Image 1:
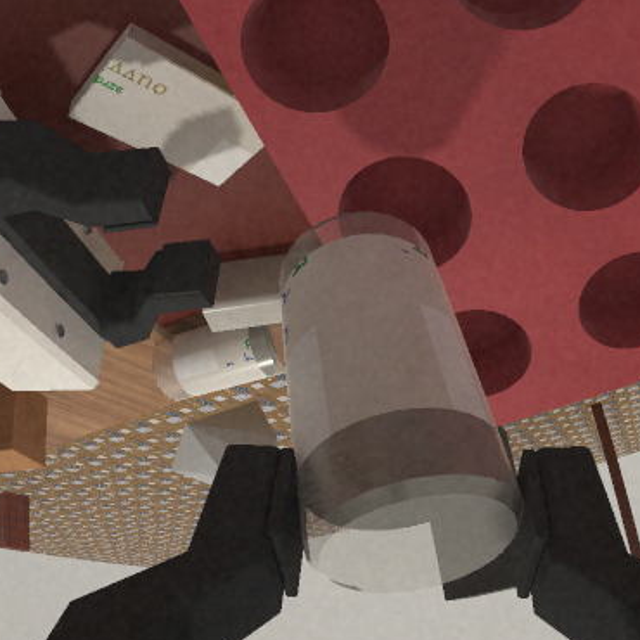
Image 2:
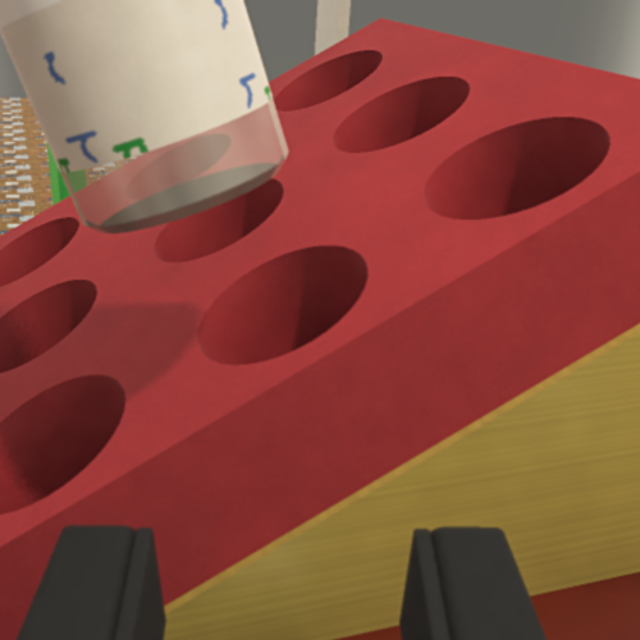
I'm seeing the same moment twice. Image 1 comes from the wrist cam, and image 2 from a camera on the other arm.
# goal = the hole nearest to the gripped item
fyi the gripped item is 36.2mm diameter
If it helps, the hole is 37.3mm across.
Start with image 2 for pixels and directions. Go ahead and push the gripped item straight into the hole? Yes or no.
No. Swing the gripped item's back end 9° left and 10° towards the camera, pivoting on its leading end. Move the gripped item 5.4 mm right and 9.2 mm away from the camera. Then slide it straight in.
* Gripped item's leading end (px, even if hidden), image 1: (356, 272)
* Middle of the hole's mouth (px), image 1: (404, 218)
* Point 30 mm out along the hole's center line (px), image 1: (401, 277)
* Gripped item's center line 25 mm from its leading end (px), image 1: (372, 346)
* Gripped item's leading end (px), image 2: (189, 196)
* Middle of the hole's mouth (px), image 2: (280, 301)
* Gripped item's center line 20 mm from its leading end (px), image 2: (145, 74)
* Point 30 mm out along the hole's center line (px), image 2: (210, 170)
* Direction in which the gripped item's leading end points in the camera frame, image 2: [0.30, 0.86, 0.41]
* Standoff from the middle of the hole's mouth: 31.0 mm
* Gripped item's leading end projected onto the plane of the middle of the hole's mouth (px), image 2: (267, 335)
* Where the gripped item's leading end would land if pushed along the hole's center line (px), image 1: (366, 212)
